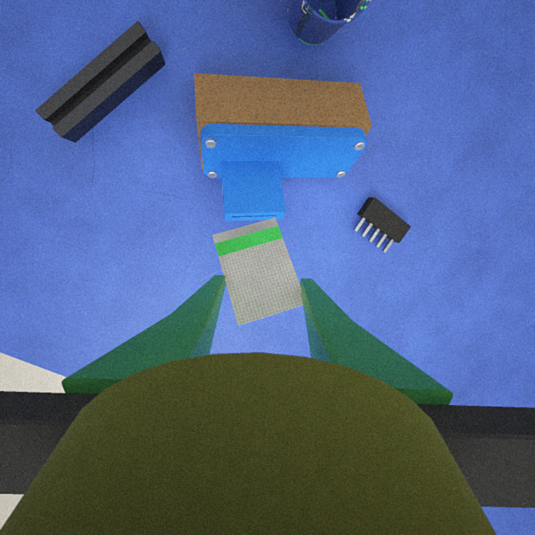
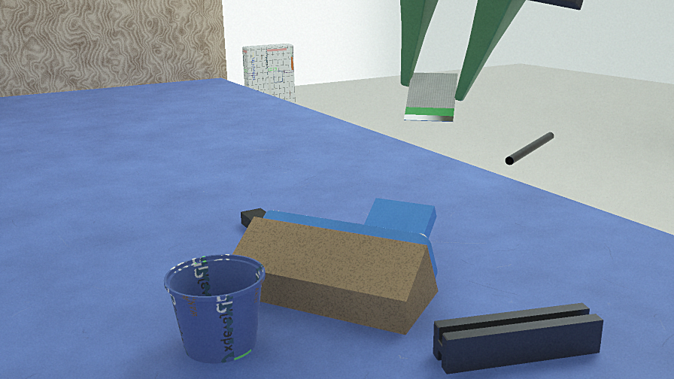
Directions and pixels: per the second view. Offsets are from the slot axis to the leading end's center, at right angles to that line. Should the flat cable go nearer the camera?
No
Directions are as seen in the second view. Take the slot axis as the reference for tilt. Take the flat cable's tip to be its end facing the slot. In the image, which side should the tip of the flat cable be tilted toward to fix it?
Left
